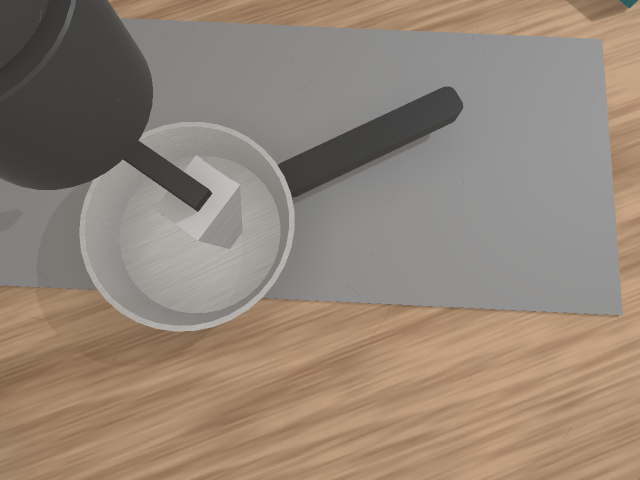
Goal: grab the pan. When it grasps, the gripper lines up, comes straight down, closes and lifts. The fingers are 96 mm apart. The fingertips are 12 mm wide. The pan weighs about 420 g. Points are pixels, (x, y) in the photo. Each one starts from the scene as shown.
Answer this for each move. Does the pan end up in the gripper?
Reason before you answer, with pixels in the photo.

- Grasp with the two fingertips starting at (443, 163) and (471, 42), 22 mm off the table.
Way in: clear.
The fingers overlap it by 10 mm from their tips.
They only catch its edge, so the first finger pushes it aside.
Answer: No.

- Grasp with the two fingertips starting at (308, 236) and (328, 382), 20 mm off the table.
Way in: clear.
Between the pads: nothing. They close 3 mm to the side of it.
Answer: No.
